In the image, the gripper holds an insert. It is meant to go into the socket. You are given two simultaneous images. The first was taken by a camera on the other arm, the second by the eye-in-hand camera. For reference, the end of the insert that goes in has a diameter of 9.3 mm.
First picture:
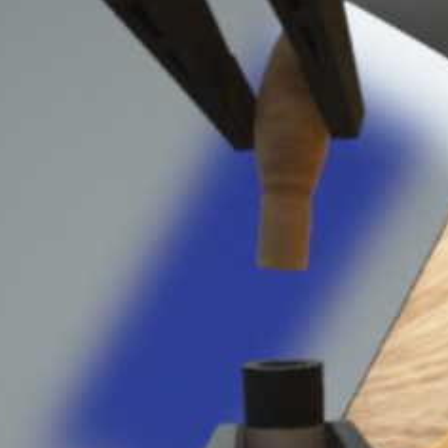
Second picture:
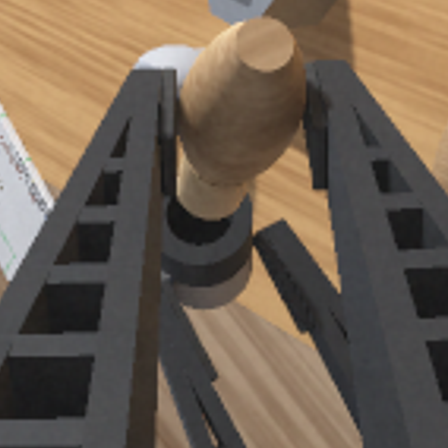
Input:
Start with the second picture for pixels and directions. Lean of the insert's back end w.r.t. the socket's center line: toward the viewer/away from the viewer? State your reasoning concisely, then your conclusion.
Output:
Tip at [210, 187]
30 mm back along its center line: [243, 100]
If it were straight, that would be at [203, 90]
The difference has a component of 11.5 px toward the viewer
At about 8.08 px/mm, that's 11.5 / 8.08 = 1.4 mm
Its back end leans asin(1.4 / 30) = 3° that way, so its tip points away from the viewer
=> toward

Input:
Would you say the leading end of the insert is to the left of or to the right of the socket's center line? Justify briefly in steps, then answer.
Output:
Tip at [210, 187], socket at [199, 213]
Gap along the axis ≈ 18.3 mm
Pushed straight in, it lands at [213, 232]
Its miss has a component of 12.4 px to the right
Scale that way ≈ 6.86 px/mm
Offset = 12.4 / 6.86 = 1.8 mm
=> right

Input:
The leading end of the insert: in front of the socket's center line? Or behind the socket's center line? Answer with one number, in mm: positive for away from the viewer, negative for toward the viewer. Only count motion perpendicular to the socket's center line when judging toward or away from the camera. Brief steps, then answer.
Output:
The second picture: tip at [210, 187], socket at [199, 213]
The first picture: tip at [281, 268], socket at [282, 363]
Let g be the gap along the axis, d the offset away from the second picture's camera, and s the offset to the right in the second picture
s ≈ 1.8 mm
In the second picture it looks 3.4 mm out along the axis: 0.34 g + 0.94 d - 0.01 s = 3.4
In the first picture it looks 17.7 mm out along the axis: 0.99 g + 0.1 d - 0.04 s = 17.7
Solving: g = 18.3 mm, d = -3.0 mm
=> -3.0

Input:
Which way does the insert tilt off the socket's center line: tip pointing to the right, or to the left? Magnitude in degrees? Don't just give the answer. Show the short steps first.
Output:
Tip at [210, 187]
30 mm back along its center line: [243, 100]
If it were straight, that would be at [203, 90]
The difference has a component of 39.3 px to the right
At about 8.93 px/mm, that's 39.3 / 8.93 = 4.4 mm
Its back end leans asin(4.4 / 30) = 8° that way, so its tip points to the left
=> 8 deg left
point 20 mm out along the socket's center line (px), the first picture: [278, 259]
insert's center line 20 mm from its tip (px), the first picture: [289, 160]
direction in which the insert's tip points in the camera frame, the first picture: [-0.07, 0.96, 0.26]
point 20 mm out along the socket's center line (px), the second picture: [194, 162]
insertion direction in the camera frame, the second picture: [0.04, 0.49, 0.87]
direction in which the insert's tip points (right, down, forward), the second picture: [-0.11, 0.45, 0.89]
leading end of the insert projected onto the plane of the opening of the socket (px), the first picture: [285, 365]
